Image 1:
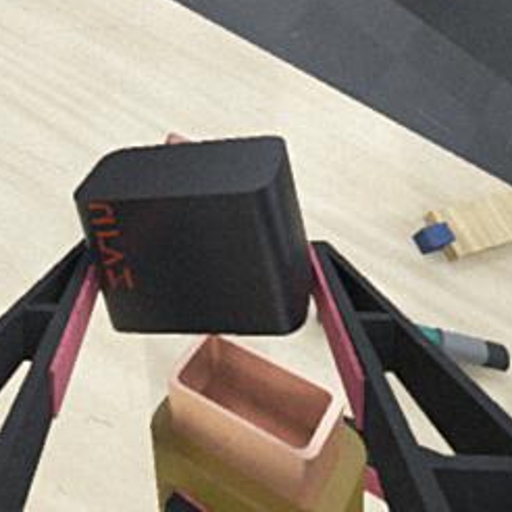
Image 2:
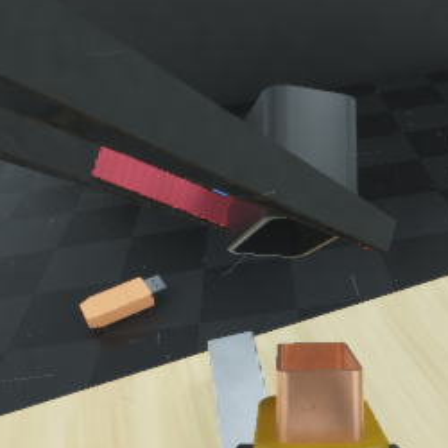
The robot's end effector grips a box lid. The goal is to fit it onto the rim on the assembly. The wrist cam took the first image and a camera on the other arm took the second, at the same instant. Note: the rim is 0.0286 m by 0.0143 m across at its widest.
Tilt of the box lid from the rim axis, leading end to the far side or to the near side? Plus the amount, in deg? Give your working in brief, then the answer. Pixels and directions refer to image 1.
If it were straight, the box lid would be seen about 46° from end-on
It's seen about 55° from end-on
Its back end leans 55 - 46 = 9° to the far side, so its leading end points to the near side
Answer: Near side, 9°

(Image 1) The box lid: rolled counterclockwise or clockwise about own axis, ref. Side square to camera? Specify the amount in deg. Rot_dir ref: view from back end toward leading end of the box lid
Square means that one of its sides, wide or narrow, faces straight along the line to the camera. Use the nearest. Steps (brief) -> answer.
Across its leading end, its midline runs from (123, 298) to (311, 297)
Square to the camera, that would run from (117, 324) to (308, 272)
So it's rolled about 24° clockwise
Answer: Clockwise, 24°

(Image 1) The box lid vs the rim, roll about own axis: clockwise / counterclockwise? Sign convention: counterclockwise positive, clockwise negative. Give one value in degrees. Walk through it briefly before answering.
Across its leading end, its midline runs from (123, 298) to (311, 297)
Matched to the rim, that would run from (138, 279) to (302, 320)
So it's rolled about 19° counterclockwise
Answer: +19

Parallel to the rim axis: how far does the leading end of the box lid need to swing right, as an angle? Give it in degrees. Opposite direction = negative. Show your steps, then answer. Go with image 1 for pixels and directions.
Leading end at (212, 298)
20 mm back along its center line: (183, 186)
If it were straight, that would be at (207, 194)
The difference has a component of 23.7 px left
At about 6.54 px/mm, that's 23.7 / 6.54 = 3.6 mm
Its back end leans asin(3.6 / 20) = 10° that way, so its leading end points right
Answer: -10

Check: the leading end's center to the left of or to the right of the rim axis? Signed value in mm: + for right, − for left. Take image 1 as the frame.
-6.0

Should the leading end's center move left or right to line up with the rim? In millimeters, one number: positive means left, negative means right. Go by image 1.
-6.0

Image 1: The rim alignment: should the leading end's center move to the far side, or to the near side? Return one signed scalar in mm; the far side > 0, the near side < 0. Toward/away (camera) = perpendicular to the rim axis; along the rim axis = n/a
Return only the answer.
+1.7

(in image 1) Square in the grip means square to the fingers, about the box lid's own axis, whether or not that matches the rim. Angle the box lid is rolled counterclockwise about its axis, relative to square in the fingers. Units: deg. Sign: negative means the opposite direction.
-15
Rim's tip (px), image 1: (253, 386)
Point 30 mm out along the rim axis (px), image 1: (248, 247)
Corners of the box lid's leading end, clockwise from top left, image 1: (141, 266), (317, 262), (304, 338), (103, 334)
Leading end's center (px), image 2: (287, 239)
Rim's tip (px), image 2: (315, 355)
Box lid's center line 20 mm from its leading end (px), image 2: (287, 141)
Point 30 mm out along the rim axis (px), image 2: (312, 192)
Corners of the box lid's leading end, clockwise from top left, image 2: (223, 253), (268, 214), (366, 223), (301, 258)
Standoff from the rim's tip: 21.4 mm
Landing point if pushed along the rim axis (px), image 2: (289, 351)
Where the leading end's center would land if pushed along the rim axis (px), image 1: (218, 395)
